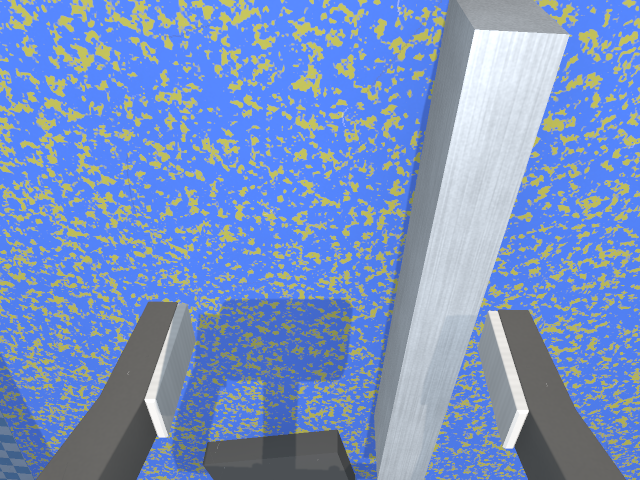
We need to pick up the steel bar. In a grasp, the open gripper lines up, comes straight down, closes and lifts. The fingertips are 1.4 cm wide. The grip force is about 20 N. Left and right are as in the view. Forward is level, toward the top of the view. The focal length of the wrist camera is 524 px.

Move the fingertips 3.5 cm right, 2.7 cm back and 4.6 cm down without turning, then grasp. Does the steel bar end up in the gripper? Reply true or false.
true
